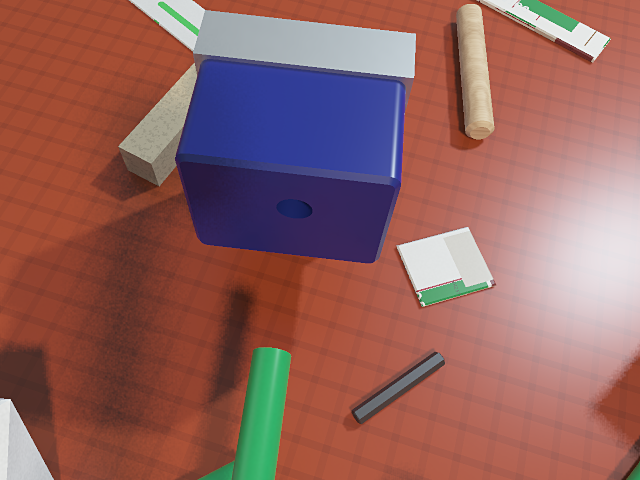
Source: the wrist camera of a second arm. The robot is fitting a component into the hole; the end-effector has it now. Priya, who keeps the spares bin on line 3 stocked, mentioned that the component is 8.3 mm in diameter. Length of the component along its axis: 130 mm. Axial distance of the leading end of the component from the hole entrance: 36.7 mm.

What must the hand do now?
It's lined up and straight, so push it straight in.
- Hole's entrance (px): [294, 209]
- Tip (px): [272, 353]
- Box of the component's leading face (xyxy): [252, 347, 291, 360]
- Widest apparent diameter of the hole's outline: 37 px
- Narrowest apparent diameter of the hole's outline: 19 px
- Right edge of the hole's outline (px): [312, 211]
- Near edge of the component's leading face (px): [272, 347]
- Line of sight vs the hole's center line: 59°
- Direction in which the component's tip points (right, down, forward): [0.11, -0.88, 0.47]
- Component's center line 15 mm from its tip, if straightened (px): [261, 424]
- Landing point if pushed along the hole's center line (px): [293, 209]
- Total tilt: 0°
